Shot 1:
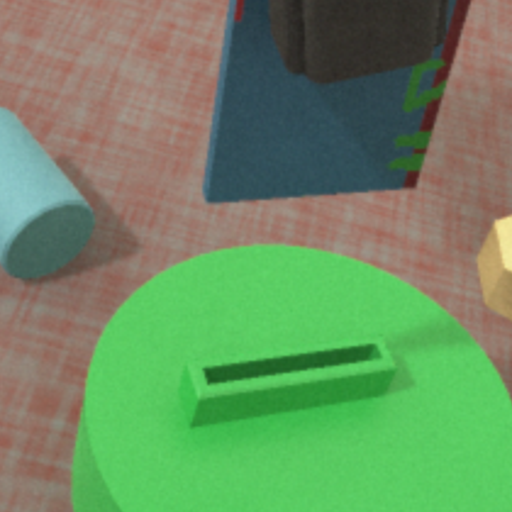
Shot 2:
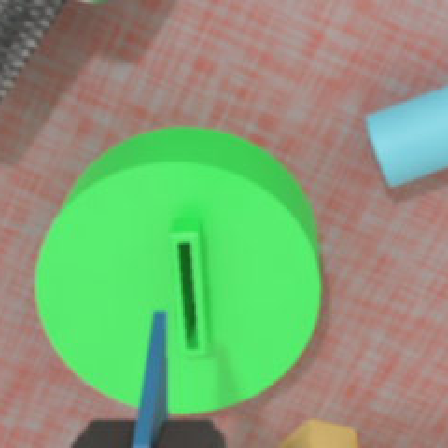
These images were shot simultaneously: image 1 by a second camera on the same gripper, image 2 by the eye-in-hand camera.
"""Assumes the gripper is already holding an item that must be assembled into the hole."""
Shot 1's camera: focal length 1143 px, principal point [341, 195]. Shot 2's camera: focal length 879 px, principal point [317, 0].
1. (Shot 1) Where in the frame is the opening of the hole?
[295, 363]

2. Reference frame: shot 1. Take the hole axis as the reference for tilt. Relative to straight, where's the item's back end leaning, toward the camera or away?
It's leaning away from the camera.

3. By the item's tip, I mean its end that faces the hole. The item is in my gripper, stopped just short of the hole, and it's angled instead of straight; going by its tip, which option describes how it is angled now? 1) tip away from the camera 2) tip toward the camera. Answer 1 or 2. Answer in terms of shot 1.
2

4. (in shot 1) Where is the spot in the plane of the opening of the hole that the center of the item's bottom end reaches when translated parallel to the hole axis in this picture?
[251, 371]

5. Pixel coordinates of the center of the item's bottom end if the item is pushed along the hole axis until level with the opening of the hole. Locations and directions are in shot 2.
[185, 270]

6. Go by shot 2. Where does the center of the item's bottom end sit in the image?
[161, 376]

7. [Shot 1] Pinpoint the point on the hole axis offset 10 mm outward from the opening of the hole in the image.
[313, 313]

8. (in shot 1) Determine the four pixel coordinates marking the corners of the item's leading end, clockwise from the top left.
[201, 192], [408, 177], [415, 189], [206, 205]

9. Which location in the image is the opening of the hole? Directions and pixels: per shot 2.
[188, 297]

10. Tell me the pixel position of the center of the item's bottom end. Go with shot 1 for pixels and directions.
[311, 191]

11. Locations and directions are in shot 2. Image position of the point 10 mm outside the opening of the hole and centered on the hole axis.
[182, 327]

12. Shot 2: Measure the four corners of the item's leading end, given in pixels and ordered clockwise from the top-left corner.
[153, 310], [166, 309], [169, 440], [156, 441]

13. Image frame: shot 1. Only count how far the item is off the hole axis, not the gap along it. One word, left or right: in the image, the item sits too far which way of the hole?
left

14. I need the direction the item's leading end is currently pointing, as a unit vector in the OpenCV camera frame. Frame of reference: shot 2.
[-0.10, -0.20, 0.98]

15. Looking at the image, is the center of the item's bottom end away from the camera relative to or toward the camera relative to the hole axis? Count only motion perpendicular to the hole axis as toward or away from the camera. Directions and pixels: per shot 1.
toward

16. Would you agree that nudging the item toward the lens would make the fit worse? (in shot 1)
Yes

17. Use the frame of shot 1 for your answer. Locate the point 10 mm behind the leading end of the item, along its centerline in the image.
[327, 117]

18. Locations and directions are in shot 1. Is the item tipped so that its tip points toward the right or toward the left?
Its tip points toward the right.

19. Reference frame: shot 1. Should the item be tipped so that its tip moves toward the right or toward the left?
Its tip should move toward the left.

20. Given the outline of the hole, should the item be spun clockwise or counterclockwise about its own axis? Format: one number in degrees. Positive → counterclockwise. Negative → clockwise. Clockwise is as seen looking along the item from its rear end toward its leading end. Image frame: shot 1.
3

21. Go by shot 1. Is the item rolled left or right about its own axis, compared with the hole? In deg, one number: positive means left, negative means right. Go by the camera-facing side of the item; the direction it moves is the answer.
3

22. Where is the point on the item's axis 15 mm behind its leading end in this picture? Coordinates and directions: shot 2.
[153, 439]

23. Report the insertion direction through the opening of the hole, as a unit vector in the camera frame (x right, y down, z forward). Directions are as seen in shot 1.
[-0.25, 0.71, 0.66]

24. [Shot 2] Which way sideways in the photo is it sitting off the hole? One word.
left

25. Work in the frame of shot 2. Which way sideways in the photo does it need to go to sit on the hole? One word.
right
